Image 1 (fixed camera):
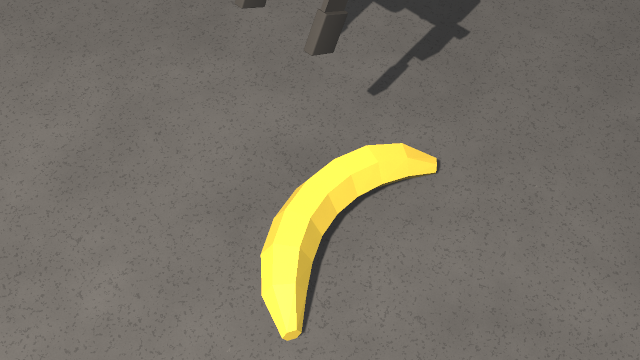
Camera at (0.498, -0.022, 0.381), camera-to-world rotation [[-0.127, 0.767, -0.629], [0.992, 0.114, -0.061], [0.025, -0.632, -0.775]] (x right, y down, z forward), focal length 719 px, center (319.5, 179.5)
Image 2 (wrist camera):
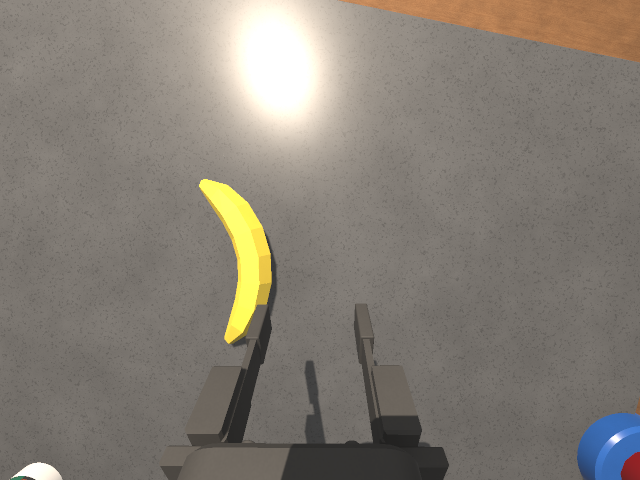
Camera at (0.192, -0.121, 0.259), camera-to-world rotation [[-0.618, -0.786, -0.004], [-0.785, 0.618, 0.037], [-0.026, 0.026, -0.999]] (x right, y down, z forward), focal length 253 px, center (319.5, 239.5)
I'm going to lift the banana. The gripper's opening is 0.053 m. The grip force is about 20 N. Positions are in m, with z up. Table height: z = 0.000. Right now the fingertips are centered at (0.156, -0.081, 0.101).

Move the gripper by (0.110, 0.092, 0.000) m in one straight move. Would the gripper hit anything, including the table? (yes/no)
no

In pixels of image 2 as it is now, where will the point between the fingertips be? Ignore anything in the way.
(93, 269)

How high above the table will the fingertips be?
0.101 m
